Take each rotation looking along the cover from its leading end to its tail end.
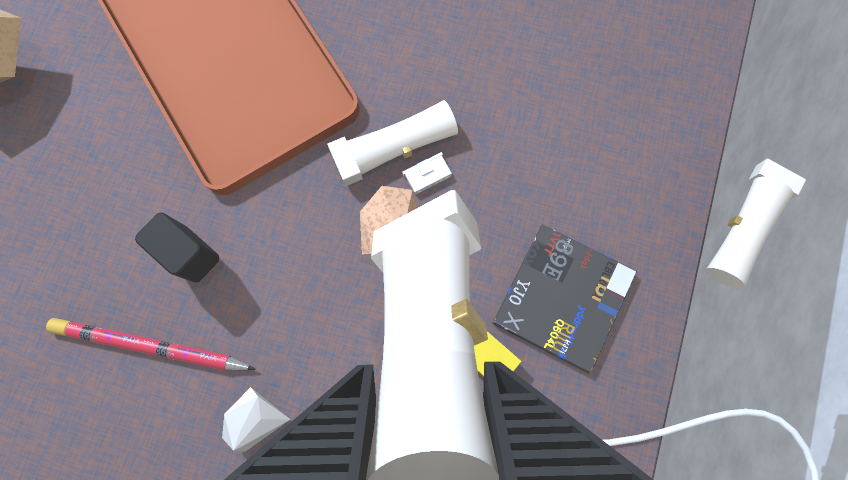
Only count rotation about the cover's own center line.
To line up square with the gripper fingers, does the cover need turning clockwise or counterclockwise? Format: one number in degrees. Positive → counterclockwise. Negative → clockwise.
30
